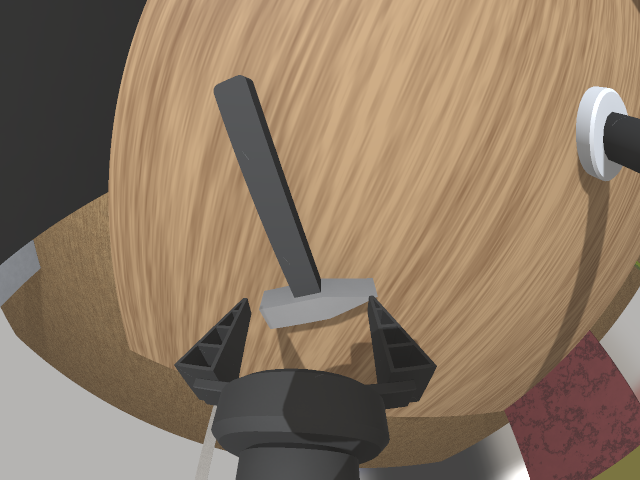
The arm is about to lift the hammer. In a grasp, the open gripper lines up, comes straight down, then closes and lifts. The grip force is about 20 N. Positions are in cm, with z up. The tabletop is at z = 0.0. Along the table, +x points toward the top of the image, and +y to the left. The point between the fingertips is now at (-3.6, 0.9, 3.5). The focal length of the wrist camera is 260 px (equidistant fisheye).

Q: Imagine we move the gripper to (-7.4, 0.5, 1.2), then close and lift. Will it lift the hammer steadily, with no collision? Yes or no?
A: No
